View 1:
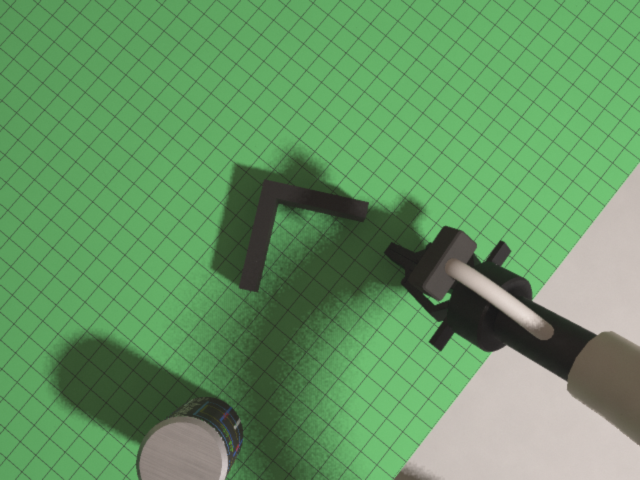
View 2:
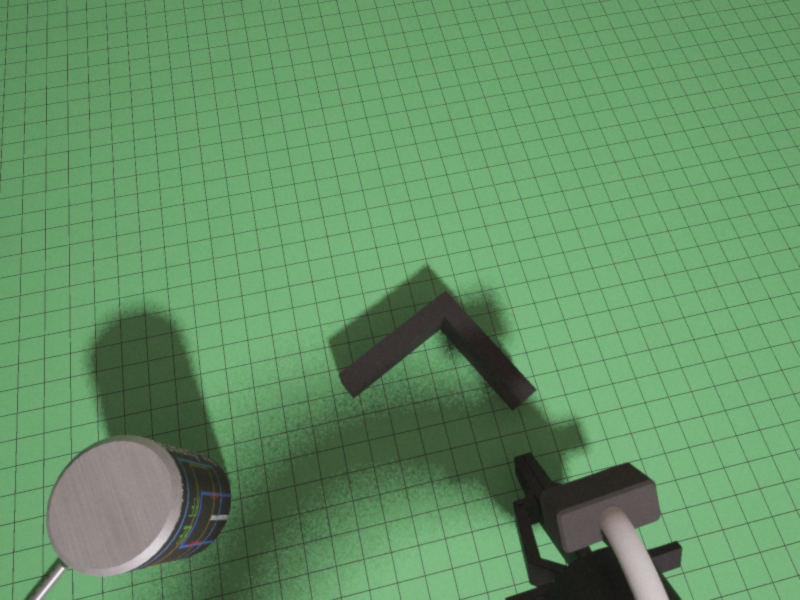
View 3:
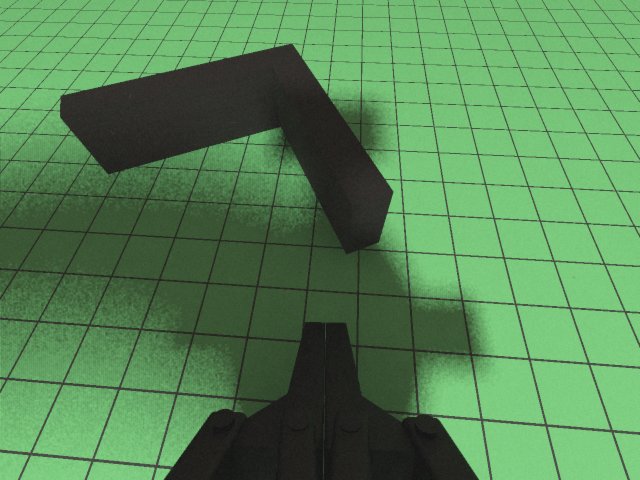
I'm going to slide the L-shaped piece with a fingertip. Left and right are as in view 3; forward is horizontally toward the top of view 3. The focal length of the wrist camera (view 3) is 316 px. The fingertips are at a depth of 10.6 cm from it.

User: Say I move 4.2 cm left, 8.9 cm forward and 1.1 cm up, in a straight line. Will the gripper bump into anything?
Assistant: No.

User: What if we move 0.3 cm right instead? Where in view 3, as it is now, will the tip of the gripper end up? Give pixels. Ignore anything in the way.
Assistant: (333, 347)

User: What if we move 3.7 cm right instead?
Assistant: (434, 346)
